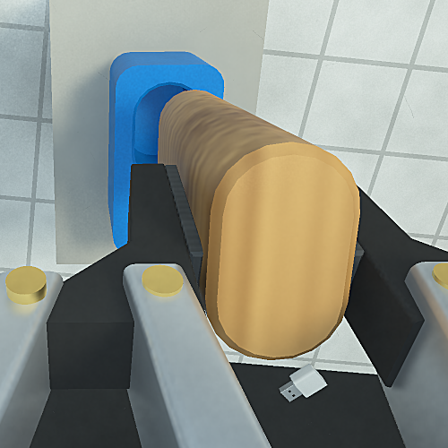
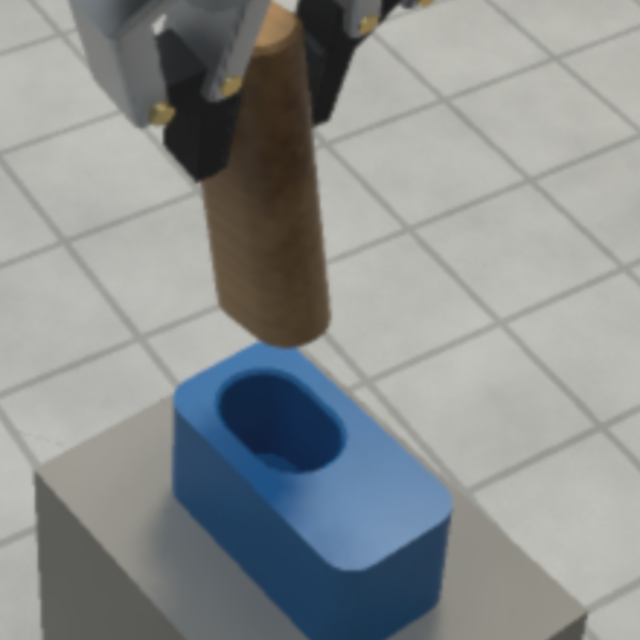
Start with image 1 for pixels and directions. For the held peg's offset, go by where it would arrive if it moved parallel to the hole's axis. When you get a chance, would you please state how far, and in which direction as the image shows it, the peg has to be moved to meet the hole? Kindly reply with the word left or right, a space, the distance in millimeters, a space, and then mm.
left 1.3 mm
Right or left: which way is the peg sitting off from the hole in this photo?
right
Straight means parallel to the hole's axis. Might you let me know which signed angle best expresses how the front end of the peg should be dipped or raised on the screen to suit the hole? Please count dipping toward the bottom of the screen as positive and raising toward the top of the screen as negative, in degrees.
-7°
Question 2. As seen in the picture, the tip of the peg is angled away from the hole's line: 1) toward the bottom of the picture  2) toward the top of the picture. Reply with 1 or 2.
1
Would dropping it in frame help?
Yes
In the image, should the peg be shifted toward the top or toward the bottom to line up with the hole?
Toward the bottom
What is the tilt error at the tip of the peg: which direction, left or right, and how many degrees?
Right, 4°
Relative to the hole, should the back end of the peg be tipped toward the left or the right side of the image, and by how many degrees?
Toward the right side, 4 degrees
